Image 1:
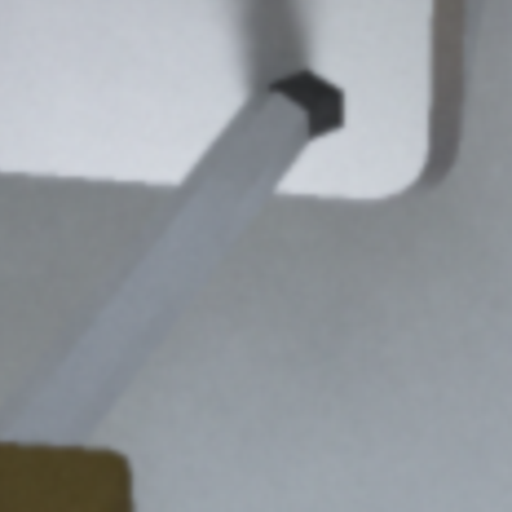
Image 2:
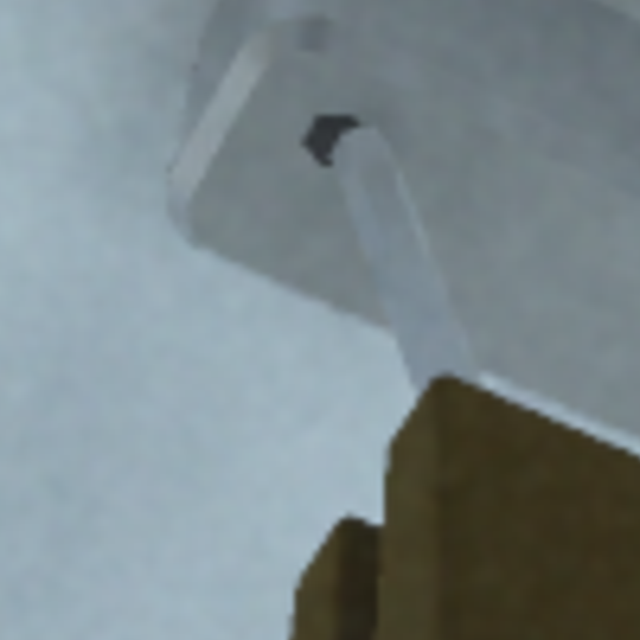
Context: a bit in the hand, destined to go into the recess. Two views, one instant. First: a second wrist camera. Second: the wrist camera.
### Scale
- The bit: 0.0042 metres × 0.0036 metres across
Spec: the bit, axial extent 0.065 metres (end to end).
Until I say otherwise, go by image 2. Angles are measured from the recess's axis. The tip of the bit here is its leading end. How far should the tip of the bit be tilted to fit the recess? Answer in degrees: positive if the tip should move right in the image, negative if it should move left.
+16°
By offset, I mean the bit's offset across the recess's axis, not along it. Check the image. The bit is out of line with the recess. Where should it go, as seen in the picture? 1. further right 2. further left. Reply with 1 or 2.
2
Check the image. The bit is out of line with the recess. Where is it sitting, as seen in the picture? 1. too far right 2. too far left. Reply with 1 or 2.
1
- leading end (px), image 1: (279, 119)
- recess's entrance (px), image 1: (307, 105)
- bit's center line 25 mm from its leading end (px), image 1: (73, 386)
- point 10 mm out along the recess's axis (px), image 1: (281, 197)
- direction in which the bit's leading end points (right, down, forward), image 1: [0.27, -0.61, 0.75]
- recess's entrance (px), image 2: (336, 141)
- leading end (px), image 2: (359, 148)
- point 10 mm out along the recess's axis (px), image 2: (326, 225)
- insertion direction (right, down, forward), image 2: [0.00, -0.51, 0.86]
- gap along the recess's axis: 1 mm
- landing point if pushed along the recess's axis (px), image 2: (359, 143)
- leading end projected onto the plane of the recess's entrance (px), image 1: (281, 113)
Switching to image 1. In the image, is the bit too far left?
Yes
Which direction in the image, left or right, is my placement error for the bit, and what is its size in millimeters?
Left, 1 mm
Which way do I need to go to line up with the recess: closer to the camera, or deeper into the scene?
Closer to the camera.
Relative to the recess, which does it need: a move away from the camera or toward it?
toward
